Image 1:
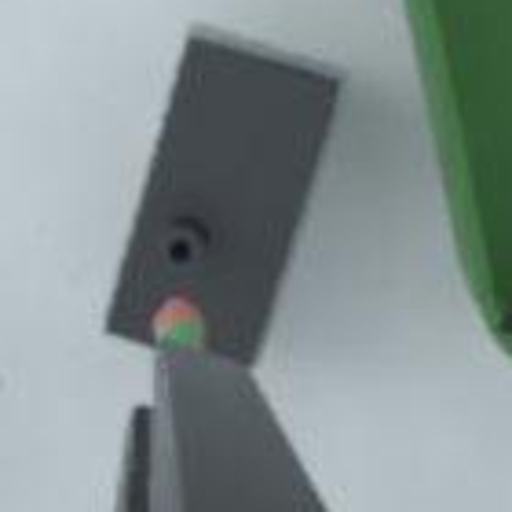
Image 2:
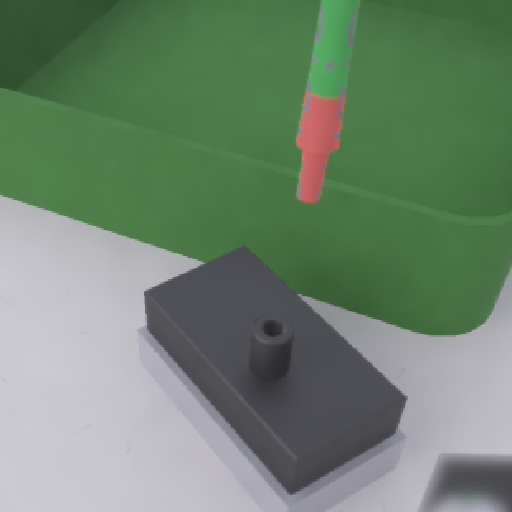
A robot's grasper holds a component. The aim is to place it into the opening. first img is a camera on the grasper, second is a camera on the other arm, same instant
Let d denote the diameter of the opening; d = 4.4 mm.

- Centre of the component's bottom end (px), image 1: (177, 311)
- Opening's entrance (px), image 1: (179, 252)
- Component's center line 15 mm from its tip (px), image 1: (180, 337)
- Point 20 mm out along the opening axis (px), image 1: (164, 281)
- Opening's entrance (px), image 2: (273, 327)
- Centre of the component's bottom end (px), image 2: (308, 196)
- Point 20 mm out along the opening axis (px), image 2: (281, 245)
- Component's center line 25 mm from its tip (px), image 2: (336, 28)
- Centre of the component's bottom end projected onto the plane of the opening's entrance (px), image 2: (292, 324)
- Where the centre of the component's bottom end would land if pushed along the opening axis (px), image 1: (198, 265)

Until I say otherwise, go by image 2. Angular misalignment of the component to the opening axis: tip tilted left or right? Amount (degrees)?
Left, 2°

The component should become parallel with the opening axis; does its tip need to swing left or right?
Right

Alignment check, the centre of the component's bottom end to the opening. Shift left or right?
Left

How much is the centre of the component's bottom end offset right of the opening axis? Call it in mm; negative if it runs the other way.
+3

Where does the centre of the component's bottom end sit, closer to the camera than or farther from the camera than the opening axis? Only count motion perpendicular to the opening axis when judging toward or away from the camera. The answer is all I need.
Farther

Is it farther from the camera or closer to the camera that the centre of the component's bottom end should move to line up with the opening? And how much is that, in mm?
Closer, 1 mm

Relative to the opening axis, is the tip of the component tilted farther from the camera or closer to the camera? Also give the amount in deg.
Closer, 9°

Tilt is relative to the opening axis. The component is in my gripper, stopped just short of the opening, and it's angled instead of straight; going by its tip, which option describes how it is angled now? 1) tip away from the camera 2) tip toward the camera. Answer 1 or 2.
2

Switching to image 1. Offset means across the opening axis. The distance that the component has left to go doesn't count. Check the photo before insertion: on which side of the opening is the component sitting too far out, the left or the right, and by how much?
The right, 3 mm

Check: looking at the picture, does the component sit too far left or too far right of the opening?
Too far right

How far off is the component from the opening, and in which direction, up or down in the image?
2 mm down

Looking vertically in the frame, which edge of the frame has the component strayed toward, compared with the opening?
The bottom edge
